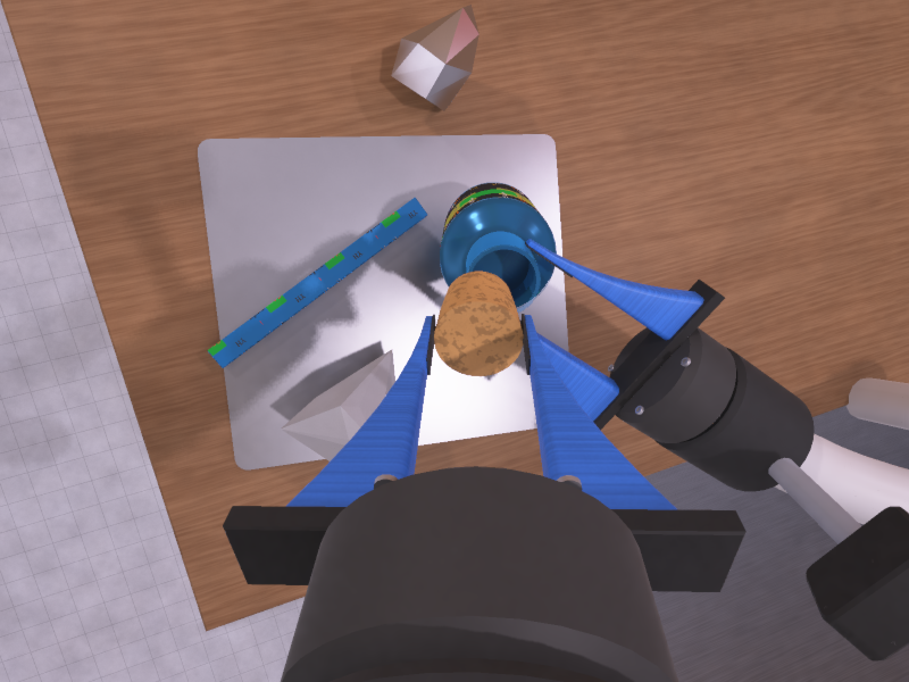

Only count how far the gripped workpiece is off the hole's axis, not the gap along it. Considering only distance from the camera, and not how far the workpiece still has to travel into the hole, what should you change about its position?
Move it farther from the camera
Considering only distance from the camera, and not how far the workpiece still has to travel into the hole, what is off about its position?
It is too close to the camera
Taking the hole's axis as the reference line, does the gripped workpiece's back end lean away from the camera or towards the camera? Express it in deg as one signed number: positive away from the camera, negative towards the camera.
9.5
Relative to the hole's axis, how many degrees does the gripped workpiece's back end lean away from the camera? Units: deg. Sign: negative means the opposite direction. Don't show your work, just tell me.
9.5
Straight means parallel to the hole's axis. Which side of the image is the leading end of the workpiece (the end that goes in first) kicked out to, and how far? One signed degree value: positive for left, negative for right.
-2.8°
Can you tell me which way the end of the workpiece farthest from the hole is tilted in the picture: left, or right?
Left
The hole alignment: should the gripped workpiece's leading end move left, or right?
right
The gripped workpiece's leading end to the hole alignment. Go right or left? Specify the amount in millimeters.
right, 12 mm
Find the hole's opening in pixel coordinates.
(503, 281)
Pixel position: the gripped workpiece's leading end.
(478, 301)
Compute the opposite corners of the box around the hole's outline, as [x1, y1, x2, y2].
[470, 249, 536, 312]
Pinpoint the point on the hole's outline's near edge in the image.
(498, 250)
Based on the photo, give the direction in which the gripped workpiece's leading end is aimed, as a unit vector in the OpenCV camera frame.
[0.04, -0.55, 0.84]
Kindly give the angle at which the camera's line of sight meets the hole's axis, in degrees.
17.3°
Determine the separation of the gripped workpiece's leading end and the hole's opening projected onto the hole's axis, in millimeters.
32 mm
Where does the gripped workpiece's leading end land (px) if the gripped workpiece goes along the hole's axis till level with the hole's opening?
(476, 278)
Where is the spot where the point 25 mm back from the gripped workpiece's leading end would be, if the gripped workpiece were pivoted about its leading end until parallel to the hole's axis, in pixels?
(480, 323)
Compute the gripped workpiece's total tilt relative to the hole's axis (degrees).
9.9°
